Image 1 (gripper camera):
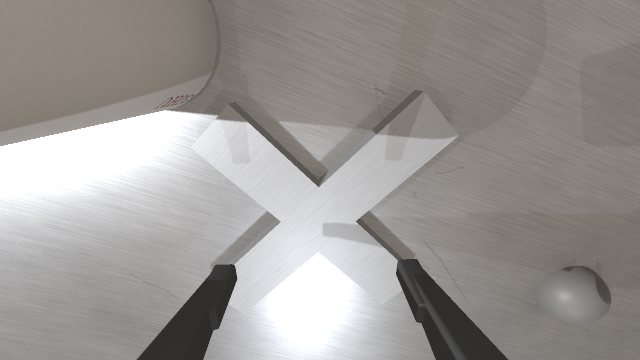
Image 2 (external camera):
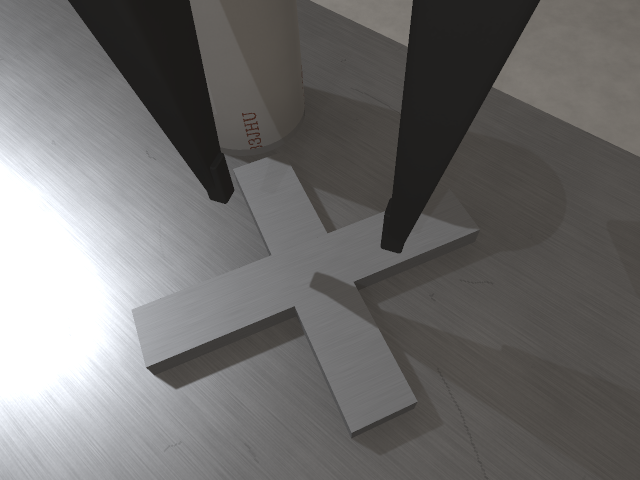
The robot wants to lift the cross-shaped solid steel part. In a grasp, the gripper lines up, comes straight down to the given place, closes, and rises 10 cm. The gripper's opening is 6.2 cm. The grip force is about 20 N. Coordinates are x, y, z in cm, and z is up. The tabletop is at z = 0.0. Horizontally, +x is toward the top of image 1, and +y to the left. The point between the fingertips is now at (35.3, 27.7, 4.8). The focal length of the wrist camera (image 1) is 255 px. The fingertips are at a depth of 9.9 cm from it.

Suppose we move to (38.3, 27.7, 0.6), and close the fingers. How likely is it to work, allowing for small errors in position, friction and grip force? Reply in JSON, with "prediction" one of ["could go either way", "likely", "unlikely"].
{"prediction": "unlikely"}

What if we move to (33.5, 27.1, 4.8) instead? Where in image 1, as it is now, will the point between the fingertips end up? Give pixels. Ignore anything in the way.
(332, 303)

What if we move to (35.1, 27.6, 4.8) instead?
(320, 273)

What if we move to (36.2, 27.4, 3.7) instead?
(323, 232)

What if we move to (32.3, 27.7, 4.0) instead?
(317, 309)

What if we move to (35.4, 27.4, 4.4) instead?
(324, 260)

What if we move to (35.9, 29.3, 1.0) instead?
(284, 208)

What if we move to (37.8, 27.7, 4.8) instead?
(316, 211)
